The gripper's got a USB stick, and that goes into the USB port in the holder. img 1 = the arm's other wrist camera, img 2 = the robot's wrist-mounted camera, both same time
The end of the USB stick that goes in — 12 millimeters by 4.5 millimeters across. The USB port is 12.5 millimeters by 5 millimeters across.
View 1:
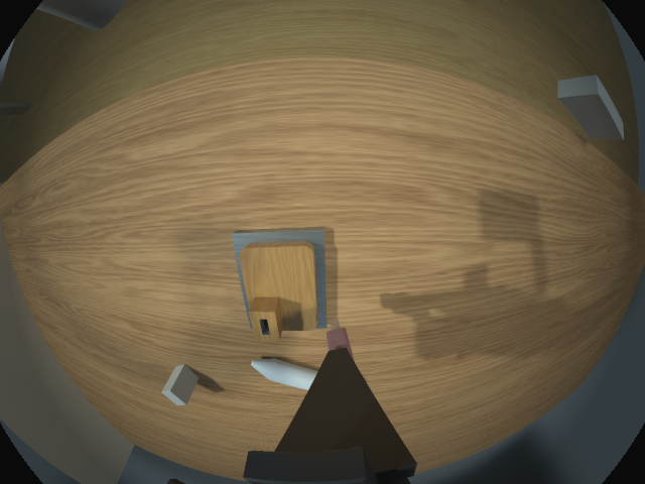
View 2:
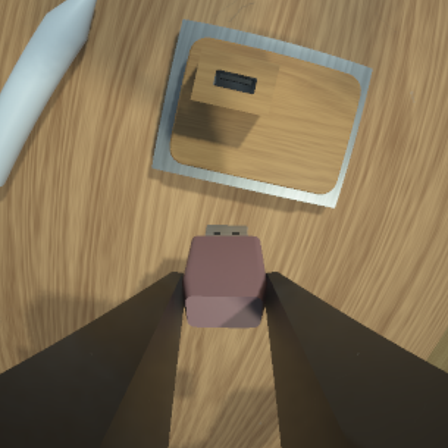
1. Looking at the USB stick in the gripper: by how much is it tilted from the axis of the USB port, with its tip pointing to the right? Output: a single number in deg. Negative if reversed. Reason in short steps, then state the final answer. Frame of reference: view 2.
Tip at (226,231)
30 mm back along its center line: (224,292)
If it were straight, that would be at (226,286)
The difference has a component of 1.9 px to the left
At about 4.62 px/mm, that's 1.9 / 4.62 = 0.4 mm
Its tail end leans asin(0.4 / 30) = 1° that way, so its tip points to the right
So: 1
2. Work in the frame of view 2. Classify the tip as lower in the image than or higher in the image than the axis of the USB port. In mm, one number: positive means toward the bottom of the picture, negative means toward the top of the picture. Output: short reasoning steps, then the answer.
Tip at (226,231), USB port at (235,81)
Gap along the axis ≈ 8.9 mm
Pushed straight in, it lands at (226,220)
Its miss has a component of 140.4 px toward the bottom of the picture
Scale that way ≈ 3.22 px/mm
Offset = 140.4 / 3.22 = 43.6 mm
So: 43.6
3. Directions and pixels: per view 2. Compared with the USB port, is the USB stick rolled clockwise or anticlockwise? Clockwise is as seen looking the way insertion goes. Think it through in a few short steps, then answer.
Across its tip, its midline runs from (206,231) to (246,231)
Matched to the USB port, that would run from (206,227) to (246,235)
So it's rolled about 13° anticlockwise
So: Anticlockwise
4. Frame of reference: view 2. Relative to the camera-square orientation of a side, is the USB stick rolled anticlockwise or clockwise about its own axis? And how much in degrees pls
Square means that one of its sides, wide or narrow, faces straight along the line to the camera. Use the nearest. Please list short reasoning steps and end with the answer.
Across its tip, its midline runs from (206,231) to (246,231)
Square to the camera, that would run from (206,230) to (246,232)
So it's rolled about 2° anticlockwise
So: 2 deg anticlockwise
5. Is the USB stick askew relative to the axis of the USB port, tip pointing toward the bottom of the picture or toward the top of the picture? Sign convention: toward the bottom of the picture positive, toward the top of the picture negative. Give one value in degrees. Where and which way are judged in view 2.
-3
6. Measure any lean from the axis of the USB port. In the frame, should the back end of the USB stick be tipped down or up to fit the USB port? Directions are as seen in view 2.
up
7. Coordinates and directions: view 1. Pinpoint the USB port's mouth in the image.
(264,327)
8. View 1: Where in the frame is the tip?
(335,326)
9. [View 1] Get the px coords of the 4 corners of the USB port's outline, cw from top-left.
(259,319), (267,319), (270,334), (262,334)
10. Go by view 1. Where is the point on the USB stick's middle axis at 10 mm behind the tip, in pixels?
(338,338)
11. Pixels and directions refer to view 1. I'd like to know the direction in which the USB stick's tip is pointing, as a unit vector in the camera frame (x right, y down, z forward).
[-0.08, -0.32, 0.94]
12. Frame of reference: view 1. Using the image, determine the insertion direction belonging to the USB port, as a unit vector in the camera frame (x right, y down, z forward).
[-0.03, -0.32, 0.95]
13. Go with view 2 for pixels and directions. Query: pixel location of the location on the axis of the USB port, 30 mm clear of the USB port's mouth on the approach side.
(238,77)
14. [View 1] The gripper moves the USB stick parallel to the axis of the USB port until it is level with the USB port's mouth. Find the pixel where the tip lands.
(334,316)
